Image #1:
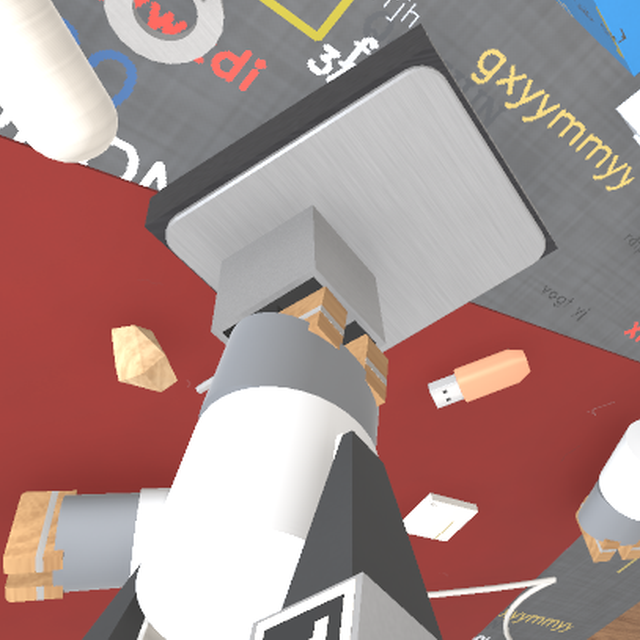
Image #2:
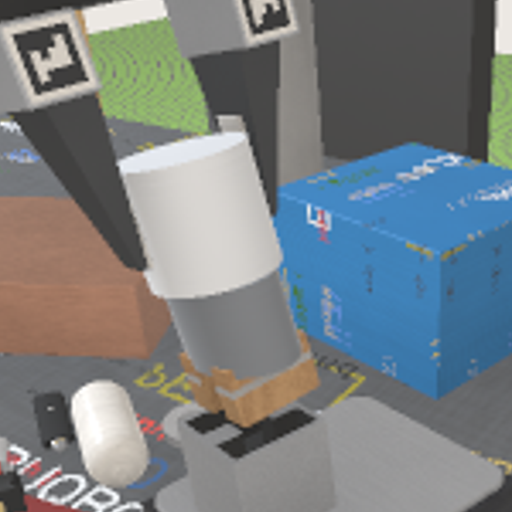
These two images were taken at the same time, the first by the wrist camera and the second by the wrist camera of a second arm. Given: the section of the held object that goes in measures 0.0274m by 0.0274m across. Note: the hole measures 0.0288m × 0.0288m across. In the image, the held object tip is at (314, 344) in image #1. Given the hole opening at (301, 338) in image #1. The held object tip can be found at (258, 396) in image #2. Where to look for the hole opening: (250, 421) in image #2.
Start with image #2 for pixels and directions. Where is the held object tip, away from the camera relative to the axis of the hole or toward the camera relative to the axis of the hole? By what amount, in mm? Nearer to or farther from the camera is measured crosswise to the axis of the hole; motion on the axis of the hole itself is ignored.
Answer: 2 mm away
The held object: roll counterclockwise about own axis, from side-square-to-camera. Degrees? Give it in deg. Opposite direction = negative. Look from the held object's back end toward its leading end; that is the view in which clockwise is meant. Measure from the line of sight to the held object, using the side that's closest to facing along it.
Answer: +25.2
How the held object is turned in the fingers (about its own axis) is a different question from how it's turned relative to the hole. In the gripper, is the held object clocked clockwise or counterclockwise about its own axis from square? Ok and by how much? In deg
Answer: 0.0°
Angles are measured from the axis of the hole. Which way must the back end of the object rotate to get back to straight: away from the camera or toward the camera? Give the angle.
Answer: Toward the camera, 4.7°
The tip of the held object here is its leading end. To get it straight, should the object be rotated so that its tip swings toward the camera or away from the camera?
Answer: Away from the camera
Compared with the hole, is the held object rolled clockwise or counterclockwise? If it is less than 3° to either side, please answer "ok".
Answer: ok
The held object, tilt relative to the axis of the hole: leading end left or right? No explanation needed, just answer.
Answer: Right
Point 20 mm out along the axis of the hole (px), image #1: (302, 390)
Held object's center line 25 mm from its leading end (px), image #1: (300, 410)
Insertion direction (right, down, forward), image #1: [-0.22, -0.54, 0.81]
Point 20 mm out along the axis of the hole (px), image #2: (240, 362)
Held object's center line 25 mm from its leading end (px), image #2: (233, 321)
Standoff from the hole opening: 6 mm
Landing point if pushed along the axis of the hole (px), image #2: (261, 414)
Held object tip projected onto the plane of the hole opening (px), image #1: (314, 329)
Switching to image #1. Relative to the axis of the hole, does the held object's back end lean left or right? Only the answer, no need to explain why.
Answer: Left
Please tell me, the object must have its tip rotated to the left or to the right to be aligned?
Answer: To the left.
